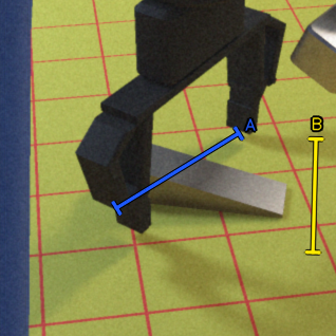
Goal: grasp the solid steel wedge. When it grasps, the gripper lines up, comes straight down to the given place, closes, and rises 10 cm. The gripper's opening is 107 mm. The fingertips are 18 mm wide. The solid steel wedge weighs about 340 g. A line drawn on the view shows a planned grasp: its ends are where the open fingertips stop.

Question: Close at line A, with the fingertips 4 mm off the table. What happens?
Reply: It's held firmly, and lifts cleanly.
